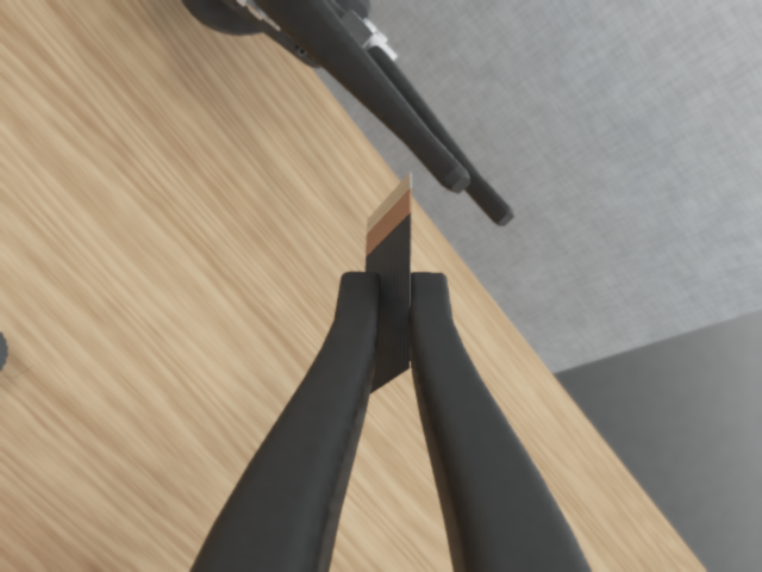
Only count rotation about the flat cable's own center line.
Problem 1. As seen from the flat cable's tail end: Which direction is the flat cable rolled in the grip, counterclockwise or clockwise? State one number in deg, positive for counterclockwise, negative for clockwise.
-30
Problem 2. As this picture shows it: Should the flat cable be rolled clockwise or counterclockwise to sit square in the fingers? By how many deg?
Counterclockwise, 30°
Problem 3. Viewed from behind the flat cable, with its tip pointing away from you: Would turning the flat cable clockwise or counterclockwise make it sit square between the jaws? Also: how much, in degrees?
Counterclockwise, 30°
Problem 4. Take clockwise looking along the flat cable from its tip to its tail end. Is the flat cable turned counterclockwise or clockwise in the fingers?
Counterclockwise
